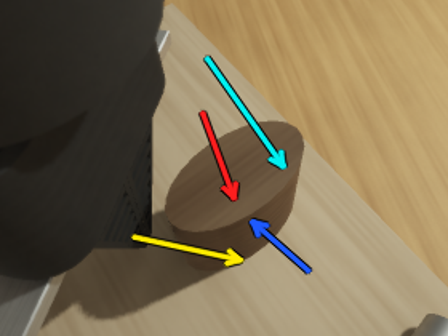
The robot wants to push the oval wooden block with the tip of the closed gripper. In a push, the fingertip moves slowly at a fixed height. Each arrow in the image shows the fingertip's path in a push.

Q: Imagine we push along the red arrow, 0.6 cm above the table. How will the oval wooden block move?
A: It slides along with almost no turn.
